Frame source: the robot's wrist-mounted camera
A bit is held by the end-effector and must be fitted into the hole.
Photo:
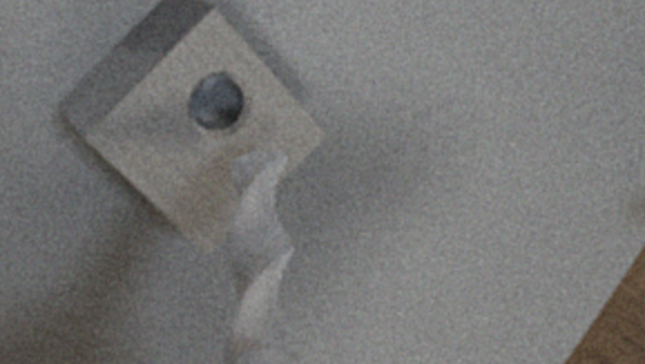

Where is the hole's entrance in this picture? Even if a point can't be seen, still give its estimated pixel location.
x=220, y=105

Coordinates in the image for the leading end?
x=259, y=162

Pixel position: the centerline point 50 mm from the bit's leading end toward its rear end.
x=261, y=312

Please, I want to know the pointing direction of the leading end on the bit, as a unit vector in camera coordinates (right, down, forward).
[0.05, -0.58, 0.81]

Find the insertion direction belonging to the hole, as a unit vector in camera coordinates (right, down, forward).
[-0.32, -0.34, 0.88]

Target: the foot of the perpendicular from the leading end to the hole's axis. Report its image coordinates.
x=247, y=123

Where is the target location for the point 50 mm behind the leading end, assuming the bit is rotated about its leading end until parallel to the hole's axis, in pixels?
x=368, y=244

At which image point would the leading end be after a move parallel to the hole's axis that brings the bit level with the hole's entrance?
x=232, y=141

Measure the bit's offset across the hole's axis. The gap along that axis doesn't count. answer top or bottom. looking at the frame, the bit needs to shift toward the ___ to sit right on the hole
top

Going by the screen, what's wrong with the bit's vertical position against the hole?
It's low

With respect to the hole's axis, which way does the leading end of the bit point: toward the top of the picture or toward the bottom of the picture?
up

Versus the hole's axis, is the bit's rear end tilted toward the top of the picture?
no

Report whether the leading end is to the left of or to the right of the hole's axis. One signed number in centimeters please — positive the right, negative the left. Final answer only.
0.3

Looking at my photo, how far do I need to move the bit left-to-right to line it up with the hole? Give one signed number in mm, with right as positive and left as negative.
-3 mm

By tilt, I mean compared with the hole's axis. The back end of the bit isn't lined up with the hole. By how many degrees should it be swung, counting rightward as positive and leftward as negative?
+21°

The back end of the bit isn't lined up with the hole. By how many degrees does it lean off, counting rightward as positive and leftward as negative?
-21°

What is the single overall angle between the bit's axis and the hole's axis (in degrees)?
26 degrees
